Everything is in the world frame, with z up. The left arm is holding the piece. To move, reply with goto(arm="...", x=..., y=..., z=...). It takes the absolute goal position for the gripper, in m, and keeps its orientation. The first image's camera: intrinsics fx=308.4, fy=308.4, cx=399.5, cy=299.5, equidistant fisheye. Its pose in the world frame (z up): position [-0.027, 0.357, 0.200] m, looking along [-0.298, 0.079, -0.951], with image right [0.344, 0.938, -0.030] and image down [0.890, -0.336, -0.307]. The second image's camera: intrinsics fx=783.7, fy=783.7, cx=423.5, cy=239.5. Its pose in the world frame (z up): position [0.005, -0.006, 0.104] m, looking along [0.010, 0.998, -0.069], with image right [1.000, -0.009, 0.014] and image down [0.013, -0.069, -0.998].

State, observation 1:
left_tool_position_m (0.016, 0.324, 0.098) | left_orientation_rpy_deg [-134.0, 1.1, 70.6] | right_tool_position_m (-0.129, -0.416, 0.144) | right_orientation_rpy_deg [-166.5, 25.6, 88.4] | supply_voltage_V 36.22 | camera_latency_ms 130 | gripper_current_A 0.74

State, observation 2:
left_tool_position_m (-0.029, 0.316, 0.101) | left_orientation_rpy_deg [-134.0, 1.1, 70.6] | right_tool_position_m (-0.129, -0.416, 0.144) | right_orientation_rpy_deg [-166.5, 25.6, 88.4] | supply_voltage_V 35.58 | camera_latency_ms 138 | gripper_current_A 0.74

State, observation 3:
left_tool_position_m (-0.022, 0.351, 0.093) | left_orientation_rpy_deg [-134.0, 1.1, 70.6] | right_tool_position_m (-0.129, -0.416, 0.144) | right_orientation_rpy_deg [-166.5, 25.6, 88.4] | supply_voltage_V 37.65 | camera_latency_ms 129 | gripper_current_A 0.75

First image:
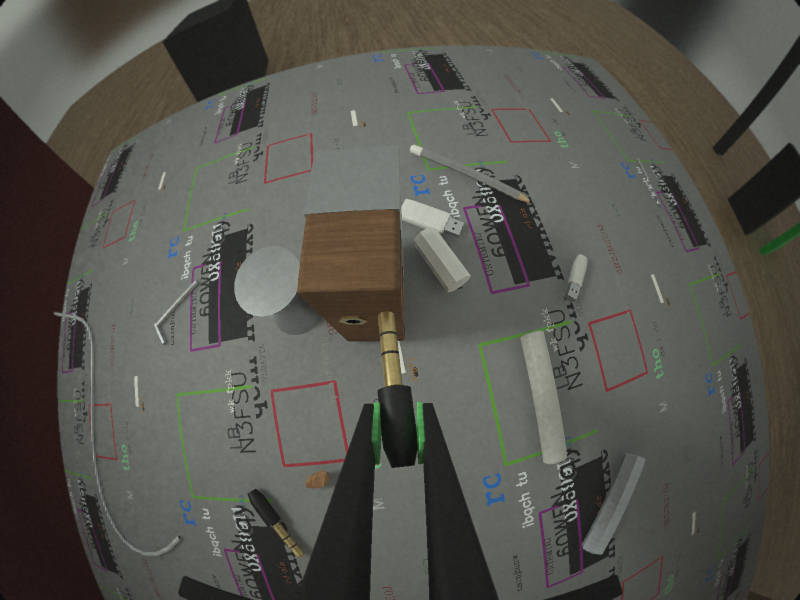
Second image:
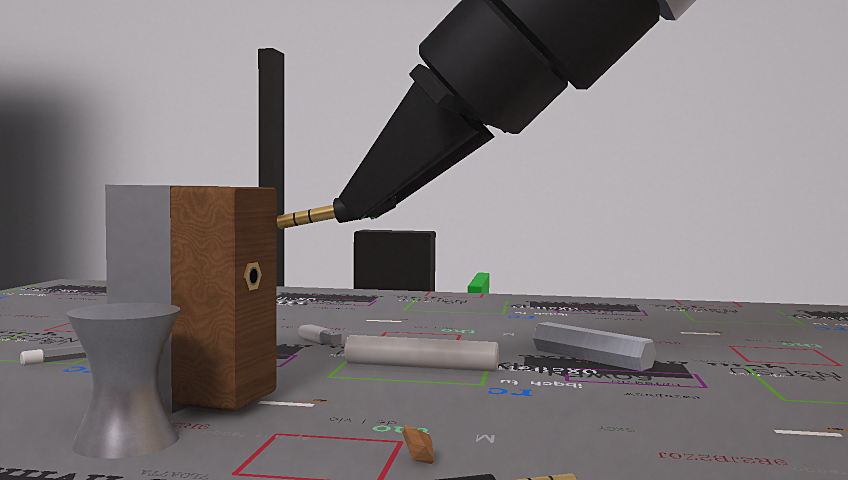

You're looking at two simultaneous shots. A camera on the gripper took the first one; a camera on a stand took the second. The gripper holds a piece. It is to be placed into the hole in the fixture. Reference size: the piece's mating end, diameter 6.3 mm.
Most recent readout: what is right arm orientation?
[-166.5, 25.6, 88.4]
